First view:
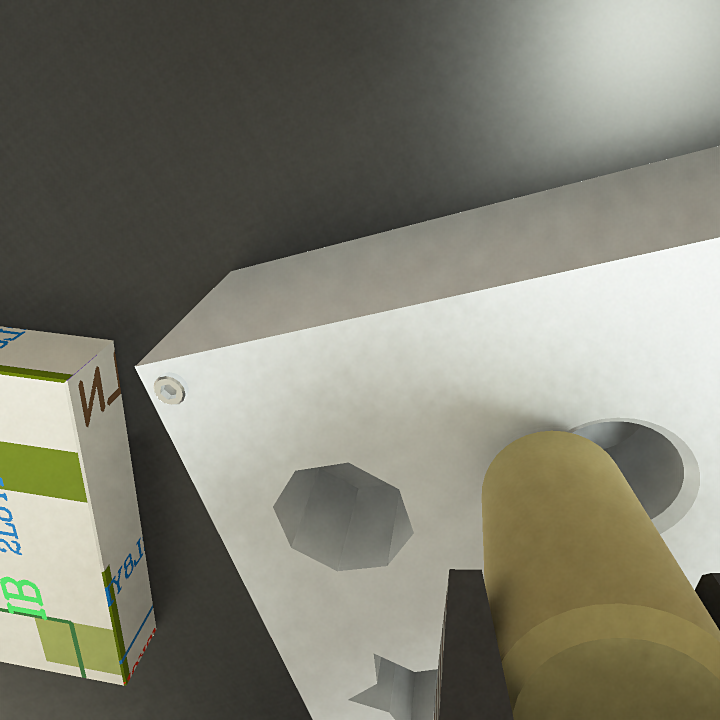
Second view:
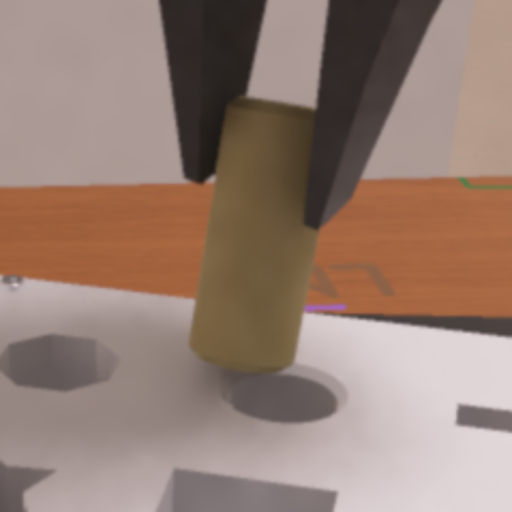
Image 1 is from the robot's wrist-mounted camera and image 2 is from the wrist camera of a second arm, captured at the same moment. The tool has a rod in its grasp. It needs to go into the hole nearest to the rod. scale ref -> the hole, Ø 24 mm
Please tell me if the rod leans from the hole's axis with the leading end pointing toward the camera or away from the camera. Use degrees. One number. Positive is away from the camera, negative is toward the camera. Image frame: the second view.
-15
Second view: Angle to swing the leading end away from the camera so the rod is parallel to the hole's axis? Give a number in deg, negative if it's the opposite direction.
15
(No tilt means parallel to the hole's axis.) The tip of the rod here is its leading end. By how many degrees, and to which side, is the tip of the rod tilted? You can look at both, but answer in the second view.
6° to the left
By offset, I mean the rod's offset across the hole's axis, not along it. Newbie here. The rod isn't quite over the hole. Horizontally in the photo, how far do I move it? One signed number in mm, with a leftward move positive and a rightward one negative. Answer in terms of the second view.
-10.0 mm
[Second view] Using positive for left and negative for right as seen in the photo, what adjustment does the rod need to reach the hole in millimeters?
-10.0 mm
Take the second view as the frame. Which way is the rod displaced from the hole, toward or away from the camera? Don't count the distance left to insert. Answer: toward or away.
away
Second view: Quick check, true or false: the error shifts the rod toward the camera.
False
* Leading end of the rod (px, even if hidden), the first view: [550, 492]
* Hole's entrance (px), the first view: [613, 485]
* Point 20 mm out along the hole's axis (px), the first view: [638, 570]
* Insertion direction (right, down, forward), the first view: [0.16, -0.46, 0.87]
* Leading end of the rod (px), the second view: [239, 361]
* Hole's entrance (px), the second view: [283, 391]
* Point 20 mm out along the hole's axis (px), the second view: [291, 307]
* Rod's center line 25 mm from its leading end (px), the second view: [260, 247]
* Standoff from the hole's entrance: 4.1 mm
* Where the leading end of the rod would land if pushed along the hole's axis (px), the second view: [238, 378]
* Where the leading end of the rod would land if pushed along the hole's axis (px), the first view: [548, 477]
